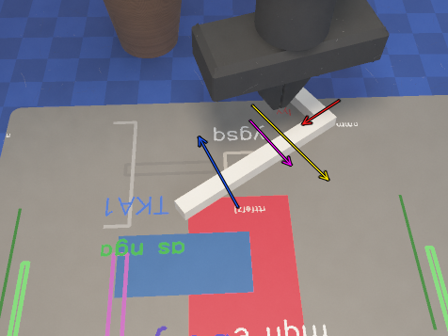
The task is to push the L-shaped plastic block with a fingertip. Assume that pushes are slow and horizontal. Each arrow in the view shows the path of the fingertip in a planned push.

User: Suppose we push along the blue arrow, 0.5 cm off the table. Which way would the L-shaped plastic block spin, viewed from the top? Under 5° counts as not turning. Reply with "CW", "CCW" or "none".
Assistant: CW

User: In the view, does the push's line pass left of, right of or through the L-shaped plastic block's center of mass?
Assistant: Left of it

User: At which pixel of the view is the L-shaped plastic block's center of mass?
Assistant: [269, 145]

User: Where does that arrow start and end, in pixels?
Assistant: From [237, 207] to [199, 137]
